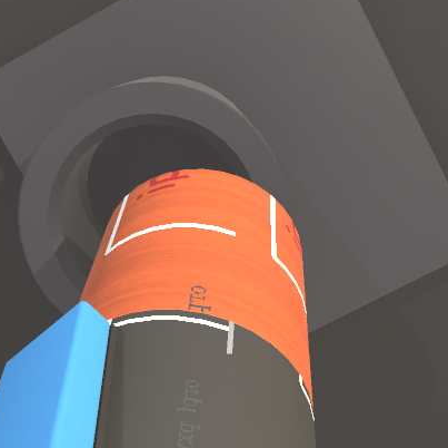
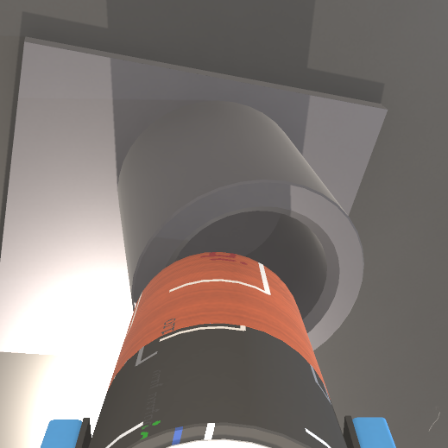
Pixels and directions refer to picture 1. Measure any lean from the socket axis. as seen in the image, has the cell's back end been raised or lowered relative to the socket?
it's been lowered.
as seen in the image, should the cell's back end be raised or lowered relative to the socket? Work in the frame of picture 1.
it should be raised.
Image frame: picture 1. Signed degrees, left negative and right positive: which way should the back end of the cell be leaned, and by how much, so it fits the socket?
+5.0°
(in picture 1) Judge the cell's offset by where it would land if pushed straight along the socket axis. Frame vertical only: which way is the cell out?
Toward the bottom
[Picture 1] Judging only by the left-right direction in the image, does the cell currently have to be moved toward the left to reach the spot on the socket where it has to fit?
Yes
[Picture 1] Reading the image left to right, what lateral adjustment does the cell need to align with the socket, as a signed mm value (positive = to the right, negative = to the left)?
-8.6 mm
